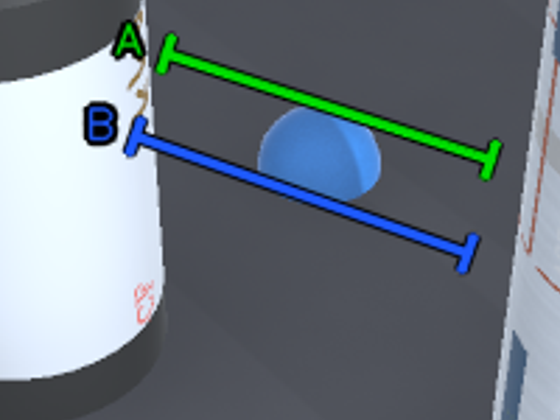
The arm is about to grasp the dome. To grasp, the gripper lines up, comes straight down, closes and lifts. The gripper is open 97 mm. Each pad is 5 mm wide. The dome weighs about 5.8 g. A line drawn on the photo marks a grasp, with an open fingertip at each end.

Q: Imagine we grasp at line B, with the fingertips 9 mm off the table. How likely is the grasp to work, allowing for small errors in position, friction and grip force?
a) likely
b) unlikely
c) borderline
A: b
